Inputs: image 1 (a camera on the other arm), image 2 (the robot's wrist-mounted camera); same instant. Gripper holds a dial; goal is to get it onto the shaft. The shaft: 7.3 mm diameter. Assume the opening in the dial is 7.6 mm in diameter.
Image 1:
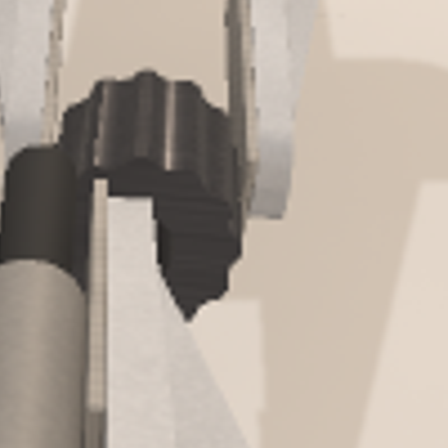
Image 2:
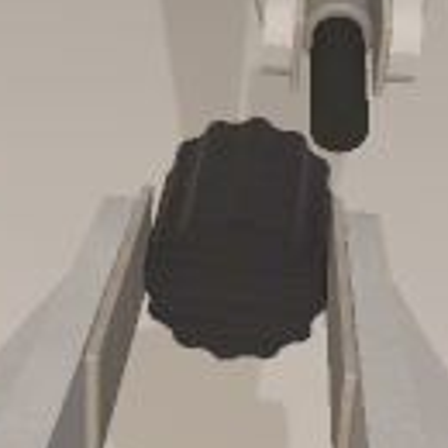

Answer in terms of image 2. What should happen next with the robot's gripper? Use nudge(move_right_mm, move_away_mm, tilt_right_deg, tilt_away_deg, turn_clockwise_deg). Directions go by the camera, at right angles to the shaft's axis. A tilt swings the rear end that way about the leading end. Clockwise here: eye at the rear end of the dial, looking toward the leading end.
nudge(10.7, -8.2, 2, 0, 0)
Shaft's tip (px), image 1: [41, 176]
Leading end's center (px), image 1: [138, 247]
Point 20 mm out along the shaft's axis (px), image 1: [50, 88]
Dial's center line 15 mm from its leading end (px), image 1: [143, 176]
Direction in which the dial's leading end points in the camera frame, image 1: [-0.11, 0.52, -0.85]
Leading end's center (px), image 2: [249, 188]
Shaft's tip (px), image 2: [339, 128]
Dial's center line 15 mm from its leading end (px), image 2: [237, 262]
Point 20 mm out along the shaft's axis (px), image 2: [340, 227]
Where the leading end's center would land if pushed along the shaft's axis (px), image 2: [250, 180]
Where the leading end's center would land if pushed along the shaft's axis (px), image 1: [139, 256]
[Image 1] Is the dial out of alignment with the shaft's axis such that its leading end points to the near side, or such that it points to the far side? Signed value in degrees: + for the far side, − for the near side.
0
